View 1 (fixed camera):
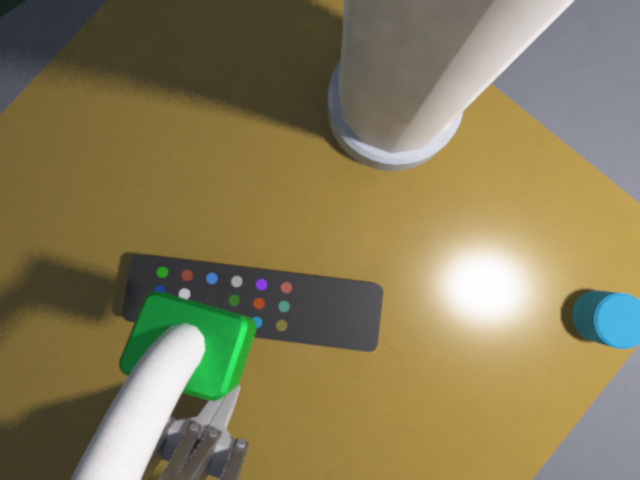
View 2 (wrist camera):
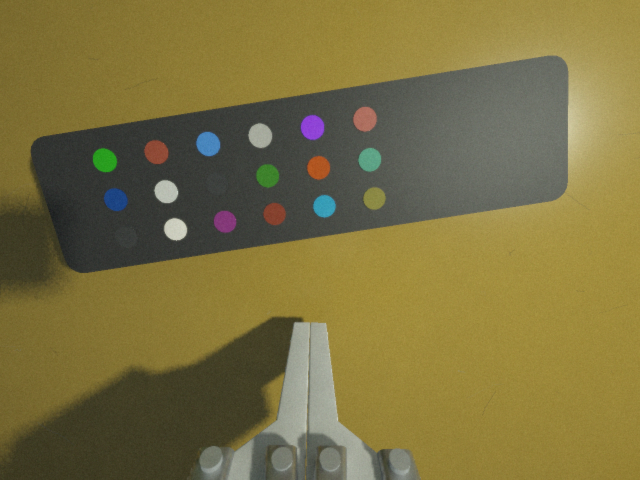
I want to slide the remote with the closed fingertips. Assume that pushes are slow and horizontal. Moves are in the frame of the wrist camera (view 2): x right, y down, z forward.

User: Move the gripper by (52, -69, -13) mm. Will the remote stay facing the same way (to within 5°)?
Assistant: No.
